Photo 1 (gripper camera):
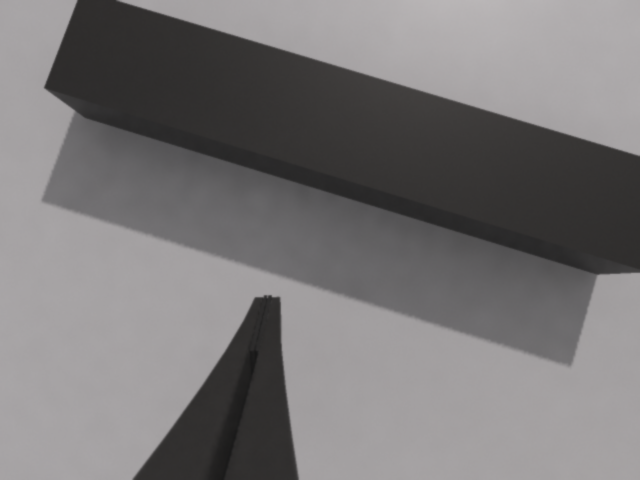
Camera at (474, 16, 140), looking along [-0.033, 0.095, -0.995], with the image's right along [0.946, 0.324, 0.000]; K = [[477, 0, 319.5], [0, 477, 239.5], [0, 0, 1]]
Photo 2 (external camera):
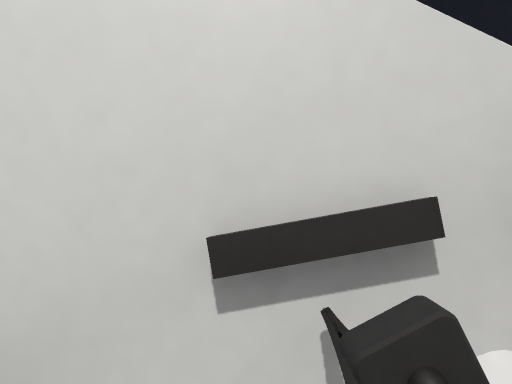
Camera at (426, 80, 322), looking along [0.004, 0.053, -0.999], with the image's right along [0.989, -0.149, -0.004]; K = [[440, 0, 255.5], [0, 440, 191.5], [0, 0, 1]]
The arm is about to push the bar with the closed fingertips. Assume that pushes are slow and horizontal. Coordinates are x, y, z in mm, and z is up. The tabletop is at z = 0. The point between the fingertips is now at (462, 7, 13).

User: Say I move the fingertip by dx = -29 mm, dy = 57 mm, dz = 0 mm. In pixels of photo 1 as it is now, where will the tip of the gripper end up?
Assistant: (239, 78)

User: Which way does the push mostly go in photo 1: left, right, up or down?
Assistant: up

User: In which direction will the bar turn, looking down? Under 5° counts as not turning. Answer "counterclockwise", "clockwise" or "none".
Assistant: clockwise
